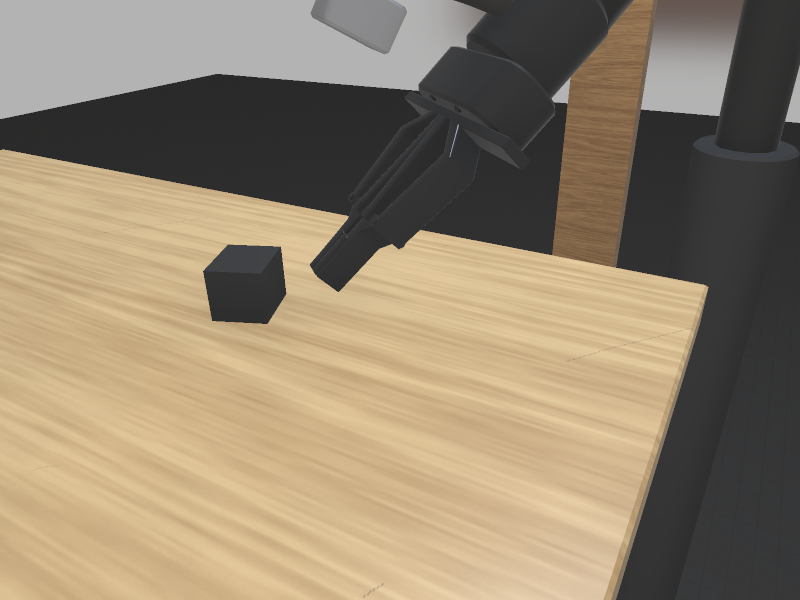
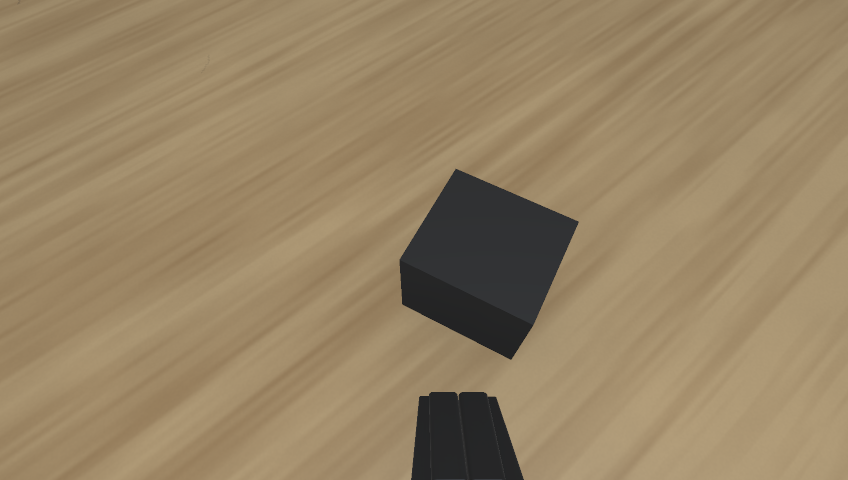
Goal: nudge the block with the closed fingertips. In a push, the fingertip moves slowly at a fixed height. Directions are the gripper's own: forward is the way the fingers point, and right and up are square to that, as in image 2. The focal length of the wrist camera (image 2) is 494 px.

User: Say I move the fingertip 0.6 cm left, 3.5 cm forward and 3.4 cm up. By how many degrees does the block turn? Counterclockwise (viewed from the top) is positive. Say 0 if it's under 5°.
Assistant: -30

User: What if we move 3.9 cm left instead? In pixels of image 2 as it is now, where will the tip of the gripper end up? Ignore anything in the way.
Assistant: (297, 424)

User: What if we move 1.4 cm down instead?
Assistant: (454, 471)

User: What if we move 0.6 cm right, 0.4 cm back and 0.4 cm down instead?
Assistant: (482, 448)
